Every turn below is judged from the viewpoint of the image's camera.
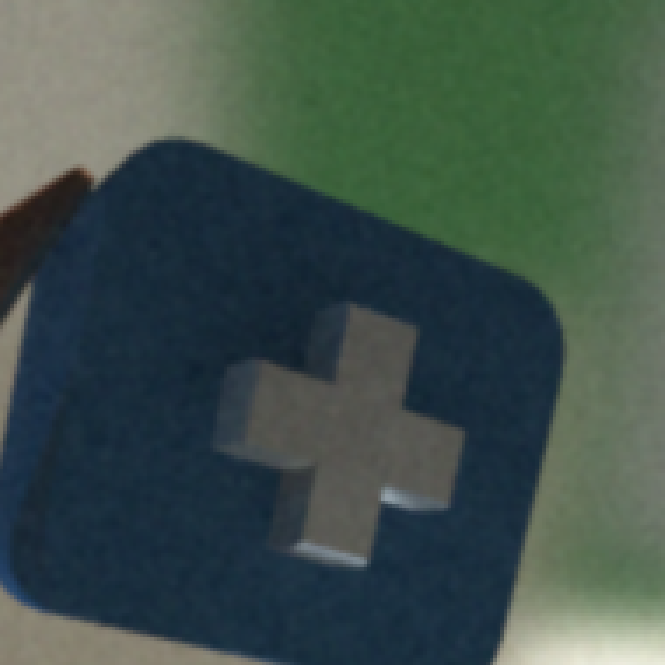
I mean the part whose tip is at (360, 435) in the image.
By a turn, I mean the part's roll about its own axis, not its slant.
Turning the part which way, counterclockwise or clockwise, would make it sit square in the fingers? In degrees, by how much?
Clockwise, 21°
